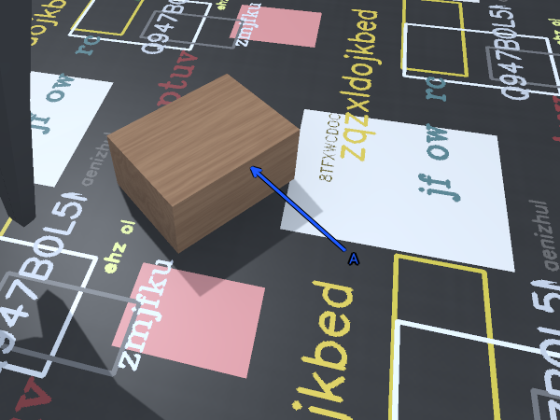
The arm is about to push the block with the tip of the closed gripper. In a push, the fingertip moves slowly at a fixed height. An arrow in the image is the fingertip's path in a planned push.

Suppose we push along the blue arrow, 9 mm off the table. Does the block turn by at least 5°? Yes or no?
Yes
